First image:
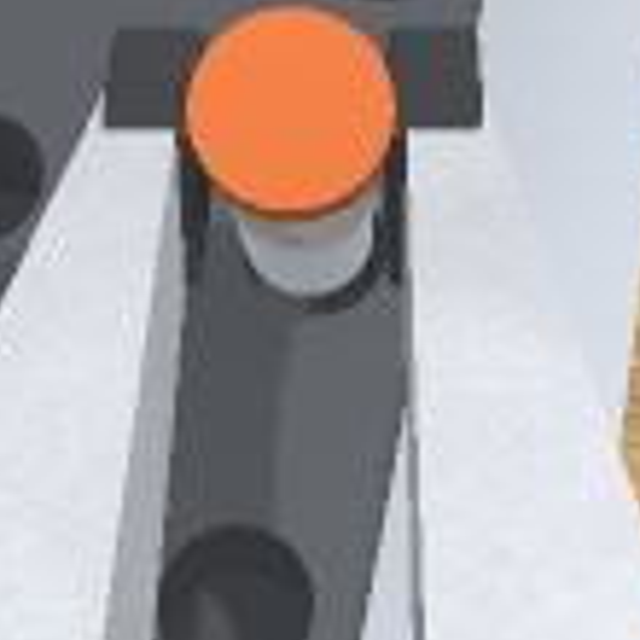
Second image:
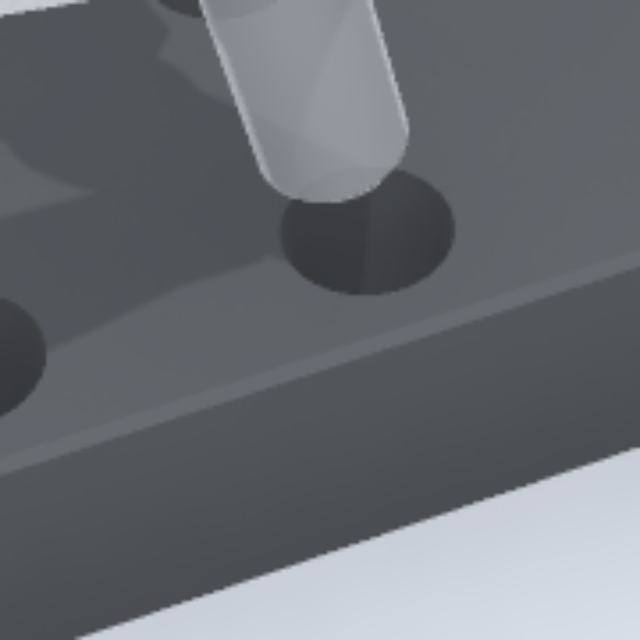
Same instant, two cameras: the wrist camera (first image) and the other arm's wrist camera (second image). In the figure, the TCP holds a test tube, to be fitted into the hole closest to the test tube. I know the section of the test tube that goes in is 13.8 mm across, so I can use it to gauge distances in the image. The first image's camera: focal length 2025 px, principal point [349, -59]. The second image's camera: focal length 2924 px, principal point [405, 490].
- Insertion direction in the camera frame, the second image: [0.03, 0.61, 0.79]
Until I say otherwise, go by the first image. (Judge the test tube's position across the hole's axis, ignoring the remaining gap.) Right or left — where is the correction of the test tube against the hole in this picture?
Right
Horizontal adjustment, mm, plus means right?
1 mm
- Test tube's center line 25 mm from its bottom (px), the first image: [301, 186]
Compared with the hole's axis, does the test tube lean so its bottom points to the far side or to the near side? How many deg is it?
10° to the far side
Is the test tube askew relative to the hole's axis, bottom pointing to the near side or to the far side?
Far side
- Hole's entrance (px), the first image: [314, 245]
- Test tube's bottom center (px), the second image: [334, 148]
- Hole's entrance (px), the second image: [367, 229]
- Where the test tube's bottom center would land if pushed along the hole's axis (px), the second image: [340, 235]
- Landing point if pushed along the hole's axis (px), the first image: [307, 266]
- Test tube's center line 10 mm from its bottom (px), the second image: [310, 74]
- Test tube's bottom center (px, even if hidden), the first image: [308, 231]
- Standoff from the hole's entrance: 11 mm
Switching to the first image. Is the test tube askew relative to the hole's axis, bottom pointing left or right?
Right
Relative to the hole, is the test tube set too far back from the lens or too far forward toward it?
Too far forward toward the lens, 2 mm.
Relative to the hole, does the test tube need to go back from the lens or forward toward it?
Back from the lens, 2 mm.
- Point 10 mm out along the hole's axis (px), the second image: [362, 153]
